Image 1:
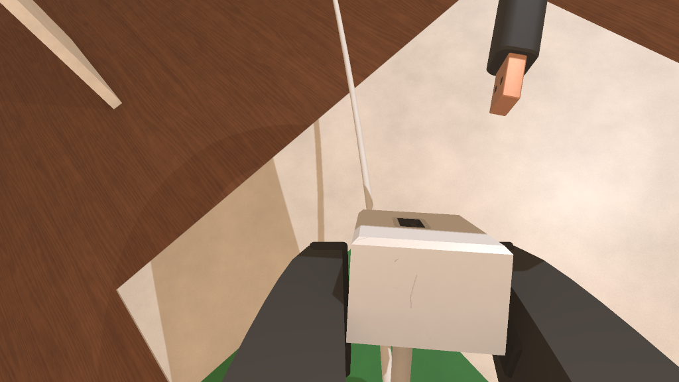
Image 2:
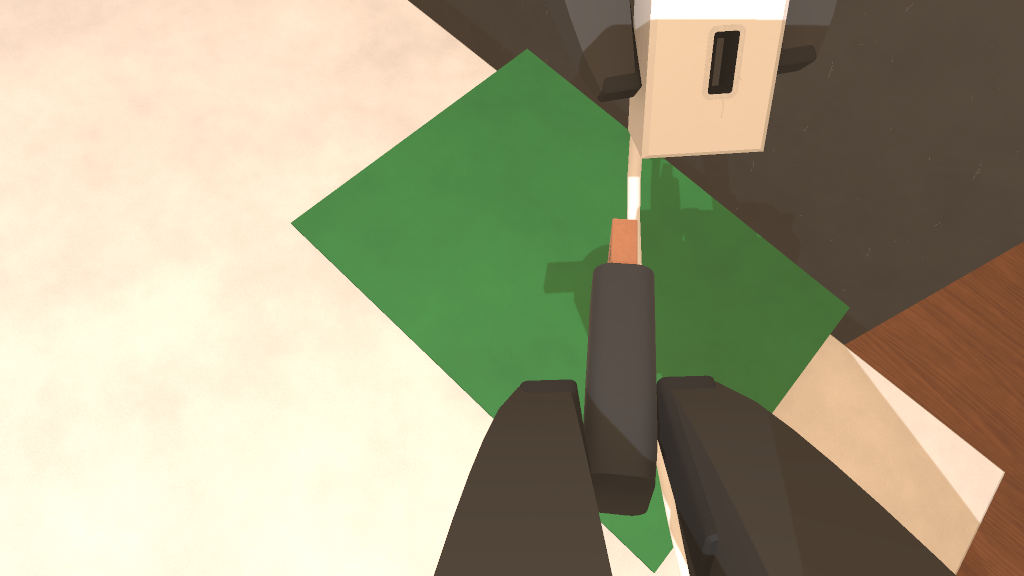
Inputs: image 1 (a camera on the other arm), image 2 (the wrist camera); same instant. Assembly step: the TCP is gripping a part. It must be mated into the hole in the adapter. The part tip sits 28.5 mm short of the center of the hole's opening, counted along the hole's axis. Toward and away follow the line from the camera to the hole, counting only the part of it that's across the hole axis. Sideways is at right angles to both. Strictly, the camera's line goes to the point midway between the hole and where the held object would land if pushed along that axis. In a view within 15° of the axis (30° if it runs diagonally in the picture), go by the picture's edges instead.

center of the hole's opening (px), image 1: [410, 222]
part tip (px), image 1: [503, 106]
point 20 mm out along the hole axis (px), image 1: [416, 129]
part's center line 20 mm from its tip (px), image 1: [515, 38]
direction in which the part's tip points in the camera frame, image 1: [-0.23, 0.96, -0.19]
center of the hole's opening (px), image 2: [723, 63]
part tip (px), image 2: [622, 240]
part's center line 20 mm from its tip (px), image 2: [620, 326]
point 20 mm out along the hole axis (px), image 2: [755, 95]
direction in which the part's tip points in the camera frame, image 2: [0.12, -0.77, 0.62]
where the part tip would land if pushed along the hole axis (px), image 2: [600, 176]
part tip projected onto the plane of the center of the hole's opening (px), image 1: [495, 215]
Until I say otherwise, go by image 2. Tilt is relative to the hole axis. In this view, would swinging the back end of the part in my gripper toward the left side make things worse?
Yes
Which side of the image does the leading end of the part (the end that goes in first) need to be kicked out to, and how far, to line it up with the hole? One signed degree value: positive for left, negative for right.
16°
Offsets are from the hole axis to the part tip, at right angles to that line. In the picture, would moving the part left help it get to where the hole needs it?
No
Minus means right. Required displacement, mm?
-33.0 mm
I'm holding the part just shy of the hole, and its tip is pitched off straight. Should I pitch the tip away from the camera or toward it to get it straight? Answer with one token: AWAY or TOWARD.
AWAY
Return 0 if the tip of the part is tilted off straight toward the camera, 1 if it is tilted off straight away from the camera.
0
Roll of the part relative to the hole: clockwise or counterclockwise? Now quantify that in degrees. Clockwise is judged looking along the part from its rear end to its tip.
2 degrees clockwise
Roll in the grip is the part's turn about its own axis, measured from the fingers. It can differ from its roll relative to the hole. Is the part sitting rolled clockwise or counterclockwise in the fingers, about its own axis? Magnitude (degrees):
2 degrees counterclockwise
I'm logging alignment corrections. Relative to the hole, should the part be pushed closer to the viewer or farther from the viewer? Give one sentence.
It should be pushed closer to the viewer.
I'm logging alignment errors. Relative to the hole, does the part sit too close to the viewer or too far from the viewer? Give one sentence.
It sits too far from the viewer.
